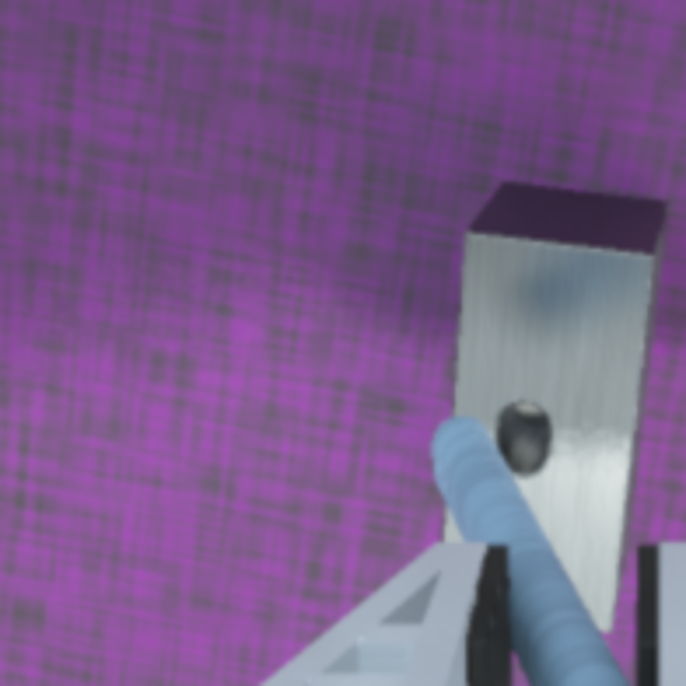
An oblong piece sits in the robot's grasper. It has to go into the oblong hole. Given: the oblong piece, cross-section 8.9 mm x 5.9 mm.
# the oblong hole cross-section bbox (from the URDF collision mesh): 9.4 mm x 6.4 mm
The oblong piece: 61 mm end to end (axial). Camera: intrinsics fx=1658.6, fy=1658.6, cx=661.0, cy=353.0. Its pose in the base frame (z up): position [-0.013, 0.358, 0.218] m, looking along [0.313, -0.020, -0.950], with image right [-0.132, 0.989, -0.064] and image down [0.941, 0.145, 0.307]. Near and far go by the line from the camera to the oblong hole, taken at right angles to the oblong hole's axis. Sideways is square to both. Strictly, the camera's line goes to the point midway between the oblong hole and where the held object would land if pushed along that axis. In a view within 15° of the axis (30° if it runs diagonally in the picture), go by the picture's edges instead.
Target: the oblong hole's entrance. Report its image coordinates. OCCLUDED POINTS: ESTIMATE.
[522, 440]
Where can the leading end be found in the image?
[460, 453]
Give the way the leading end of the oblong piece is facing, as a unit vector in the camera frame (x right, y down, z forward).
[-0.31, -0.34, 0.89]
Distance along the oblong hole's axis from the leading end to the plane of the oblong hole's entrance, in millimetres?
28.2 mm
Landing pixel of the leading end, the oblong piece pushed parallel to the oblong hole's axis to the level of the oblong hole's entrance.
[502, 368]
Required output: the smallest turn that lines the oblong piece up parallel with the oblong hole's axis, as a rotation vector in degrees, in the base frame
[22, 0, 0]
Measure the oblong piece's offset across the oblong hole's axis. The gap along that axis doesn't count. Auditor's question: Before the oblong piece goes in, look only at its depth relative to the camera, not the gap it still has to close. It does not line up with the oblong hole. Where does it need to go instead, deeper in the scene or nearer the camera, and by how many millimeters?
Deeper in the scene, 7.6 mm
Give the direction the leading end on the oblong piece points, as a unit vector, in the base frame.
[0.00, -0.37, -0.93]
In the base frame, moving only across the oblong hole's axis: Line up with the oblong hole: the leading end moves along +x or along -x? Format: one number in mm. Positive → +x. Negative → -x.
8.9
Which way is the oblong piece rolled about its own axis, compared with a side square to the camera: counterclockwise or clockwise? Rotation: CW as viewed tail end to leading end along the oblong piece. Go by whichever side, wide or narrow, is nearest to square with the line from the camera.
Clockwise
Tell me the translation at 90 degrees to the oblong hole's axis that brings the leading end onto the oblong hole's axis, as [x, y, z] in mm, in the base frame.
[8.9, 3.4, 0.0]
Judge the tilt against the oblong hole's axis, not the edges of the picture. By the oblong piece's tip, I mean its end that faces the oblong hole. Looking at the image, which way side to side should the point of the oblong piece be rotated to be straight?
Right
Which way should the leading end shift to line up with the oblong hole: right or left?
Right
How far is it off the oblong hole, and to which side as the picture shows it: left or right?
5.8 mm to the left
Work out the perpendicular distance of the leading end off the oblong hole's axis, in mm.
9.5
